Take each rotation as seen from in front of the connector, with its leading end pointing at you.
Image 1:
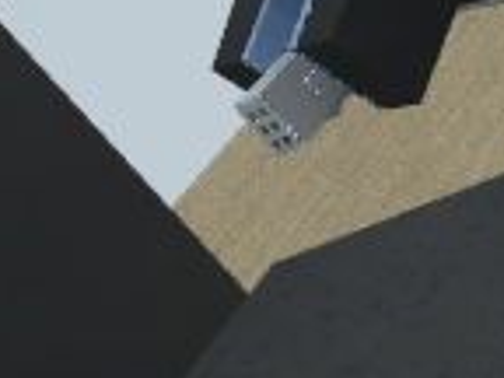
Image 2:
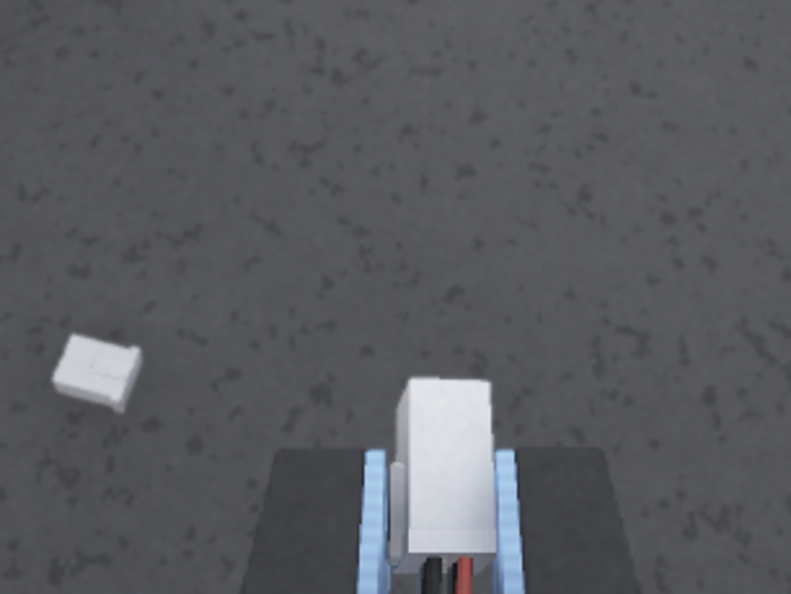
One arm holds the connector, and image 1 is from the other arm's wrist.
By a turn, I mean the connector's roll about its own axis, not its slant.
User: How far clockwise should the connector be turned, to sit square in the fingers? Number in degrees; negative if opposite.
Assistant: 9
